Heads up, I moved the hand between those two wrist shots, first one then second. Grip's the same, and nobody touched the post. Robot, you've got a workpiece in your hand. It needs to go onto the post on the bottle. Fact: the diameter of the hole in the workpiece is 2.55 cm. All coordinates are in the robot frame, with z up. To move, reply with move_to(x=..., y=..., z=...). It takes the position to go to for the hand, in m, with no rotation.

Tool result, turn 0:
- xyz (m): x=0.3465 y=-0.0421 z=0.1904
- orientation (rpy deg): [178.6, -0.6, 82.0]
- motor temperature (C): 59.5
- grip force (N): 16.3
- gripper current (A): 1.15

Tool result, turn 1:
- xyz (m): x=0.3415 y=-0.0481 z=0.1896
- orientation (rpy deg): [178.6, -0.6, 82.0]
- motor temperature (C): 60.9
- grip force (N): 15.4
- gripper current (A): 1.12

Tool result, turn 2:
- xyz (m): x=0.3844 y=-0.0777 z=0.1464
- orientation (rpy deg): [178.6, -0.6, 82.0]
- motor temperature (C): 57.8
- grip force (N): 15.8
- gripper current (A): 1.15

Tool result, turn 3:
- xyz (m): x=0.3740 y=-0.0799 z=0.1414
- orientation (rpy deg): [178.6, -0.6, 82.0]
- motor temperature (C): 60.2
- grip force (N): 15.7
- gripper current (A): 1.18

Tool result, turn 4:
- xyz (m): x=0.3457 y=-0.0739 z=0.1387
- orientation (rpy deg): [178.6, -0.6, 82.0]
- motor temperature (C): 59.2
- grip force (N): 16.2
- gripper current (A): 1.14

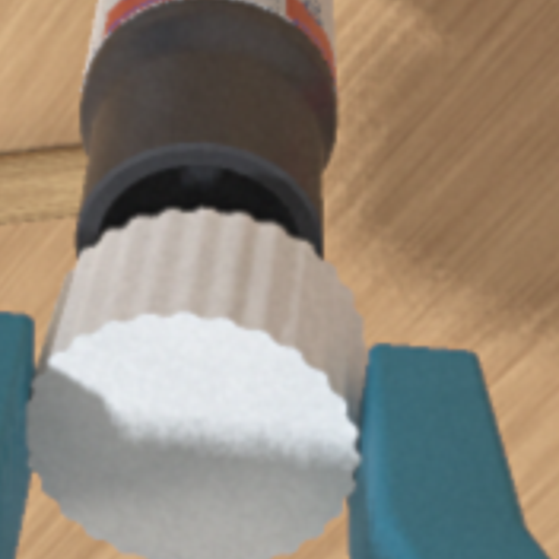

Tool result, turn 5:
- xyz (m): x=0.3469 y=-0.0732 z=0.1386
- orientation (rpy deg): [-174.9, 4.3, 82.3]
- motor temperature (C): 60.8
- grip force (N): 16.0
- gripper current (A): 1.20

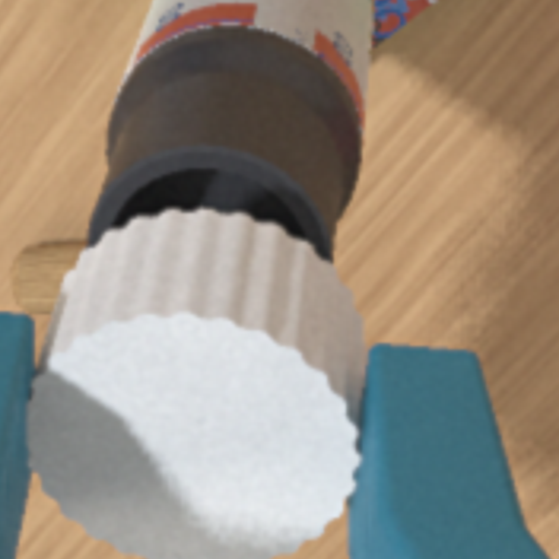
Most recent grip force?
16.0 N
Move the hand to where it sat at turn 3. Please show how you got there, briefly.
Now at x=0.3469 y=-0.0732 z=0.1386
Move by x=0.0271 y=-0.0067 z=0.0028
x: 0.3469 + 0.0271 = 0.3740
y: -0.0732 - 0.0067 = -0.0799
z: 0.1386 + 0.0028 = 0.1414
Final answer: move_to(x=0.3740, y=-0.0799, z=0.1414)
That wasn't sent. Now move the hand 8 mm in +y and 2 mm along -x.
move_to(x=0.3449, y=-0.0652, z=0.1386)
